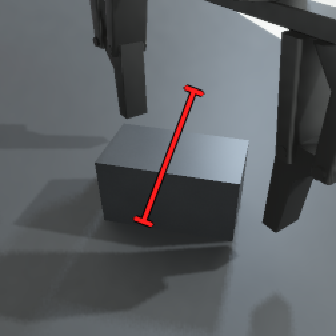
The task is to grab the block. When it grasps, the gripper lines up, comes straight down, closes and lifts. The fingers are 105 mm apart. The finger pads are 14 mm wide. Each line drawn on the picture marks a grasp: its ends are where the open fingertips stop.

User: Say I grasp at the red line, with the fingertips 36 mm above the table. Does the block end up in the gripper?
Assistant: No
